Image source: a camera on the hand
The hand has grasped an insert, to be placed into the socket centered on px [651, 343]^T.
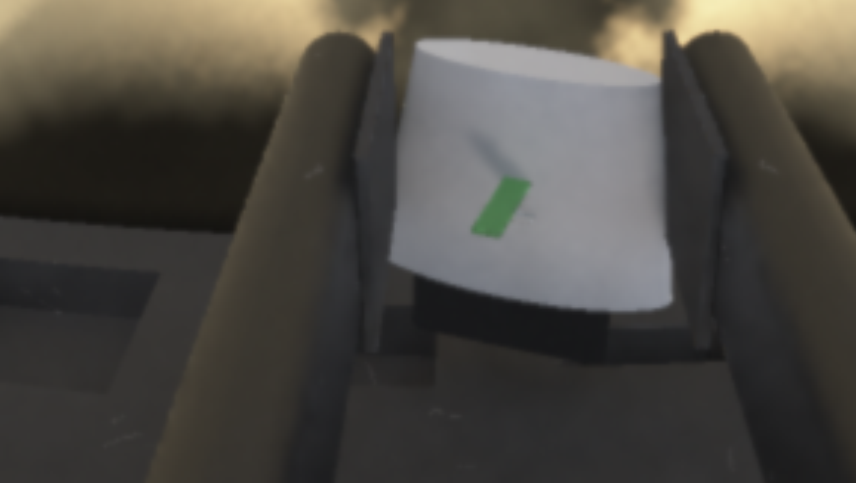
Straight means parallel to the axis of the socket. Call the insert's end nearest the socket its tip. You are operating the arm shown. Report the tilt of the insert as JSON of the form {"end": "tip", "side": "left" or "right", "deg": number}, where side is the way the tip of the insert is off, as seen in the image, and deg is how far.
{"end": "tip", "side": "left", "deg": 2.5}
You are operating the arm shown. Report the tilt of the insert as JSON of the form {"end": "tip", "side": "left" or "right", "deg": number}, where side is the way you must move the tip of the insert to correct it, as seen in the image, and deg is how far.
{"end": "tip", "side": "right", "deg": 2.5}
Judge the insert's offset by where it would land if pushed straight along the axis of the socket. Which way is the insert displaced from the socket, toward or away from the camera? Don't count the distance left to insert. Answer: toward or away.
toward
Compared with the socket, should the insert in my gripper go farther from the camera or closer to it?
It should go farther from the camera.
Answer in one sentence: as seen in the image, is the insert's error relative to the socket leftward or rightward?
Its error is leftward.
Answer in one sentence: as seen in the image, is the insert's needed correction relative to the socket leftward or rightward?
Its needed correction is rightward.
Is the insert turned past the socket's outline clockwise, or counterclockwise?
clockwise
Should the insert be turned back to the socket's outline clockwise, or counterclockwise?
counterclockwise
